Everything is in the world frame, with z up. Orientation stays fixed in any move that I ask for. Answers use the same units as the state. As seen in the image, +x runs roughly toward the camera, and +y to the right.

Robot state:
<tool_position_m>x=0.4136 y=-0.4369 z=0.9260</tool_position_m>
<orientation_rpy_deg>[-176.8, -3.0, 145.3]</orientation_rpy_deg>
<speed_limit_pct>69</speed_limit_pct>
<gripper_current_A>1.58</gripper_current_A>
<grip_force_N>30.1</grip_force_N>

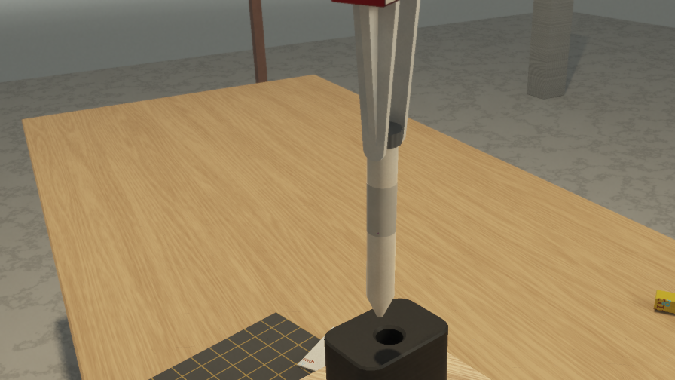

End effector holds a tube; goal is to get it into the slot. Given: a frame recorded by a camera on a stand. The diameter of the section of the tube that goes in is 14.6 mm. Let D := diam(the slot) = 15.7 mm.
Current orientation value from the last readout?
[-176.8, -3.0, 145.3]
